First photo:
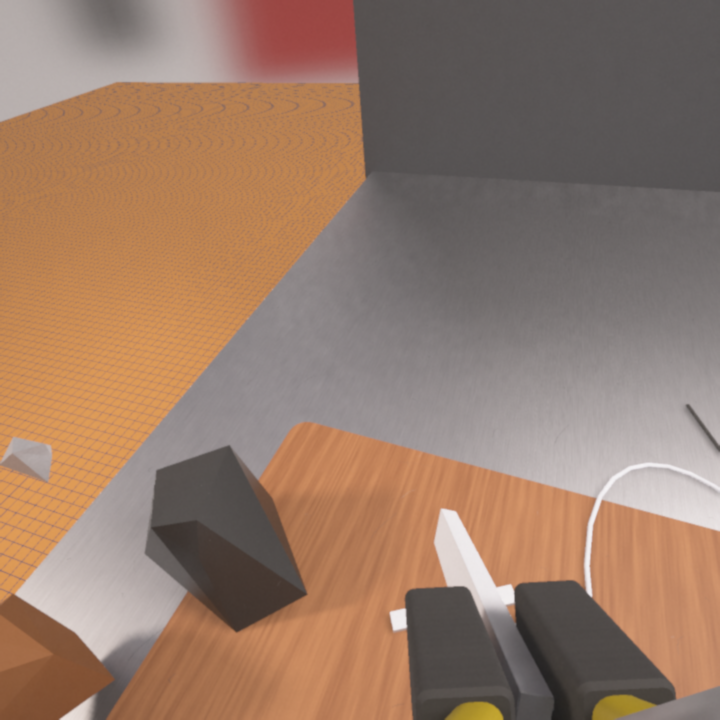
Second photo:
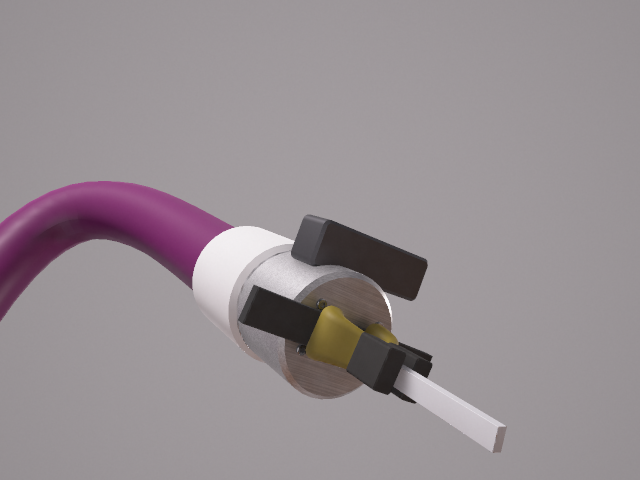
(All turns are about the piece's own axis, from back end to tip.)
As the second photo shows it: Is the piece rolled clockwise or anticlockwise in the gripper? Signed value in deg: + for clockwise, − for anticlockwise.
-14.9
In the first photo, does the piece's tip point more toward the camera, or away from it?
away
